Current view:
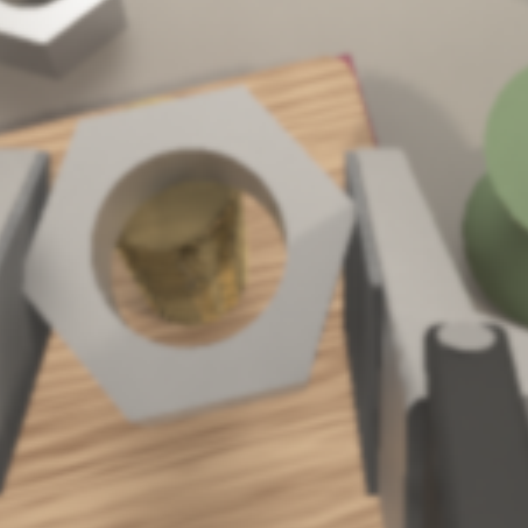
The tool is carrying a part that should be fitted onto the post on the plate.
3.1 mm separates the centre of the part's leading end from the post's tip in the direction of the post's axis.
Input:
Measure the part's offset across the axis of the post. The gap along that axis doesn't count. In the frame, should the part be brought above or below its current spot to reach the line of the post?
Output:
Above

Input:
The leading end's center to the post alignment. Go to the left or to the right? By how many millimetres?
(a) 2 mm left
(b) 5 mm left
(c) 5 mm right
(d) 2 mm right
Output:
b

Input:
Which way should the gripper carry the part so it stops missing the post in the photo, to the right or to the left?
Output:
It should carry it to the left.

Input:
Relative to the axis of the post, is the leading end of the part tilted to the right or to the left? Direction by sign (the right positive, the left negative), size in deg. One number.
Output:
1

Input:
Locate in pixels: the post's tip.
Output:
(161, 170)

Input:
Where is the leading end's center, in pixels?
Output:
(199, 268)

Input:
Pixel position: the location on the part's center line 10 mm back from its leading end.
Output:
(193, 255)

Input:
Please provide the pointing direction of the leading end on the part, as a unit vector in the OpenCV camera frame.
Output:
[0.03, 0.38, 0.93]

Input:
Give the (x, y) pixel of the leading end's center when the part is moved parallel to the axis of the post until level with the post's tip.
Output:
(200, 273)
